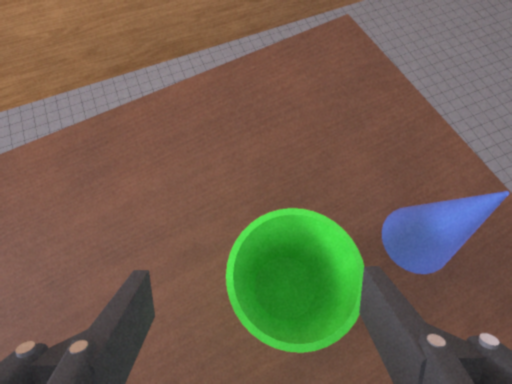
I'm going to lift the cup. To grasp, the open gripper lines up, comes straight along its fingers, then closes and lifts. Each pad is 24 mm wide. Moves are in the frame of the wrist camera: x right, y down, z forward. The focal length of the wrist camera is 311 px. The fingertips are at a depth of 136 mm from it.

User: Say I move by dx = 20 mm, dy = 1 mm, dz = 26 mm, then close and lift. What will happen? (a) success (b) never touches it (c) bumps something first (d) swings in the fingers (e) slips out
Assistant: a

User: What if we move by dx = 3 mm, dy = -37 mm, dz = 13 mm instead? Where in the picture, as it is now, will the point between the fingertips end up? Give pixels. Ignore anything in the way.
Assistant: (262, 205)
